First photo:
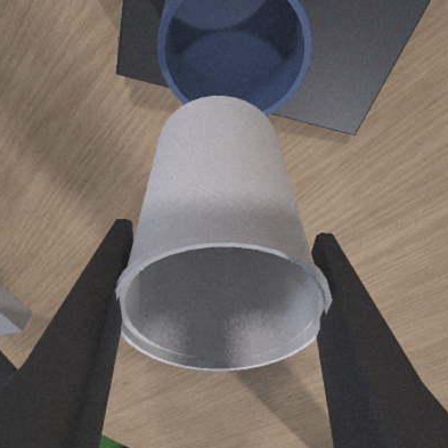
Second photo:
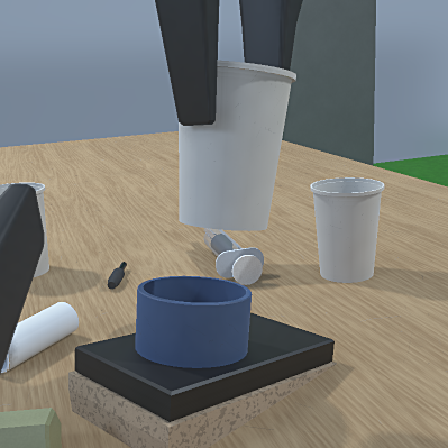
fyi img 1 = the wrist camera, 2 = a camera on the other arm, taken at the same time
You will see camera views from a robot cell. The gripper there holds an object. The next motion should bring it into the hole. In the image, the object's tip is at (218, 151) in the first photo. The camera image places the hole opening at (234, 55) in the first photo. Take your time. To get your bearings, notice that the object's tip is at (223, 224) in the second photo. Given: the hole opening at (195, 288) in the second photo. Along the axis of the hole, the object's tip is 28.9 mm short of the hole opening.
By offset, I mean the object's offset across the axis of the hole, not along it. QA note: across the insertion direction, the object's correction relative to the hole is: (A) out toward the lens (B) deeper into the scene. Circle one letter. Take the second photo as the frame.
B
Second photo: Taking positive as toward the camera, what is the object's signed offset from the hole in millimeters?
+11 mm
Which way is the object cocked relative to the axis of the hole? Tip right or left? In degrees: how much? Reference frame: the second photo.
left, 1 degree
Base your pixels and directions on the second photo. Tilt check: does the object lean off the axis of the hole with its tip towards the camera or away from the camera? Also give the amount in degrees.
towards, 1 degree
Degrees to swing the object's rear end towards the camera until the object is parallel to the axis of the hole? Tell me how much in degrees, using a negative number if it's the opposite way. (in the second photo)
1
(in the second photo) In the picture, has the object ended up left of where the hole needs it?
No
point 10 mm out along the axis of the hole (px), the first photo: (234, 71)
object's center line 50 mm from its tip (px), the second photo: (234, 90)
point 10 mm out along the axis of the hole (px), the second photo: (196, 265)
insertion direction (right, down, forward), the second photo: [-0.08, 0.98, 0.20]
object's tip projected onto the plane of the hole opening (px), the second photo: (218, 297)
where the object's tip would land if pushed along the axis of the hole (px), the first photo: (219, 97)
